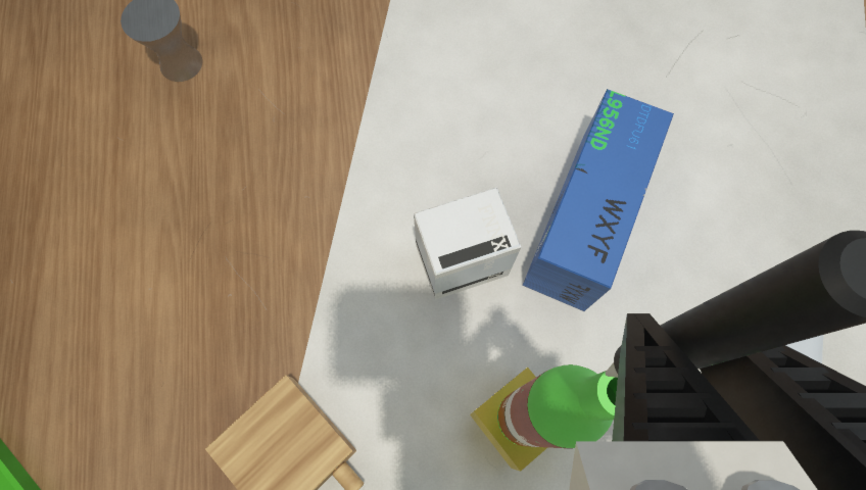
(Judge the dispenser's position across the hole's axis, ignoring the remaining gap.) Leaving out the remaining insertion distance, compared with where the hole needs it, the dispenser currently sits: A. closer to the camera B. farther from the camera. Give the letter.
A

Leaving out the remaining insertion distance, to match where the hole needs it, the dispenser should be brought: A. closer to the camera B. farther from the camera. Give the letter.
B

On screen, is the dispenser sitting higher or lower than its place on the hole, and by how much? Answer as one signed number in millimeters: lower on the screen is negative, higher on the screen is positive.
+4.1 mm

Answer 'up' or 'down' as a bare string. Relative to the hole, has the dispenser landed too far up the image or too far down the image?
up
